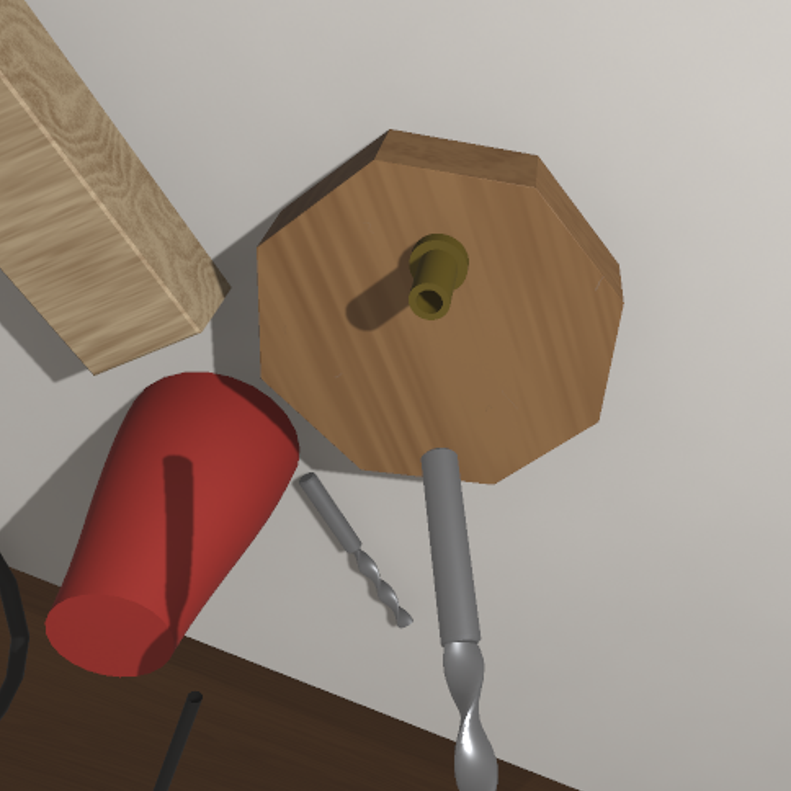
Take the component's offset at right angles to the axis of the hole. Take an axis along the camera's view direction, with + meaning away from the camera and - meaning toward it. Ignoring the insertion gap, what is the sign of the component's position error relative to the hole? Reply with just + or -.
-

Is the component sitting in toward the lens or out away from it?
in

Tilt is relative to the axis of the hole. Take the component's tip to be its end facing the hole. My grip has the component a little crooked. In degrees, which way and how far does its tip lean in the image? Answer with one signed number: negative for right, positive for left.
16°

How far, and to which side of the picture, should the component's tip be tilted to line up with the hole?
16° to the right

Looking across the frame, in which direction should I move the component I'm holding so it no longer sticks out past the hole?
To the left.

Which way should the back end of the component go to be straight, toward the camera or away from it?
Toward the camera, by 22°.

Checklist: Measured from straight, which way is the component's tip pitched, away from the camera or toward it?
The tip is pitched 22° toward the camera.

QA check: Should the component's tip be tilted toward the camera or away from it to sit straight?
The tip should be tilted 22° away from the camera.
